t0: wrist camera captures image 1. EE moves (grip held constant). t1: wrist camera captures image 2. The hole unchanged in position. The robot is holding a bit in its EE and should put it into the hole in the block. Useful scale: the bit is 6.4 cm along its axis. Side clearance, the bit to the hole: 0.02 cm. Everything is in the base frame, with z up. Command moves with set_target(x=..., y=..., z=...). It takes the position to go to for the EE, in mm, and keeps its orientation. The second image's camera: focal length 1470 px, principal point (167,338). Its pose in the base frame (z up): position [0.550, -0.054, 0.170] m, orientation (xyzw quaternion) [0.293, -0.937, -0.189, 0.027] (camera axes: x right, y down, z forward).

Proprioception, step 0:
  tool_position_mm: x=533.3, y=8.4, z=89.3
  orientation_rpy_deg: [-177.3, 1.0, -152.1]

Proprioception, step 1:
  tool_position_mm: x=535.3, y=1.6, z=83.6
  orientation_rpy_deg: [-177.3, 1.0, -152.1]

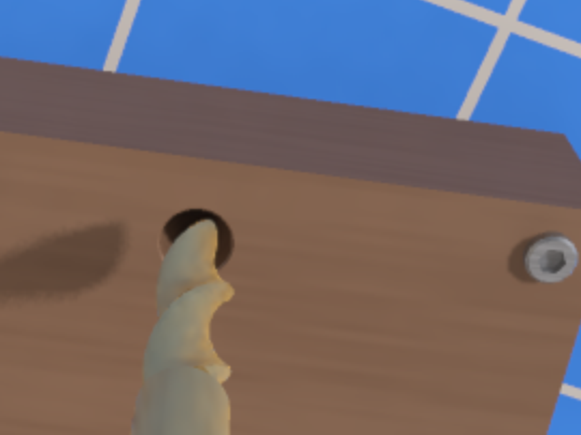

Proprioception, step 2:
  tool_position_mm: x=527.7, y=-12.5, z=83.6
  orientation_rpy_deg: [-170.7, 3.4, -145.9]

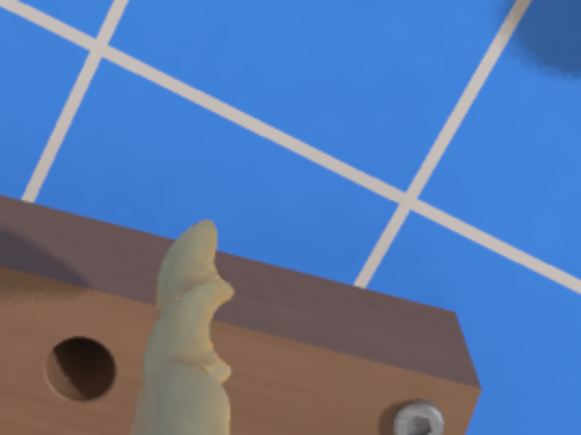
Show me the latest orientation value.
[-170.7, 3.4, -145.9]

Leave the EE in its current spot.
set_target(x=527.7, y=-12.5, z=83.6)

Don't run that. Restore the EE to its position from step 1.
set_target(x=535.3, y=1.6, z=83.6)
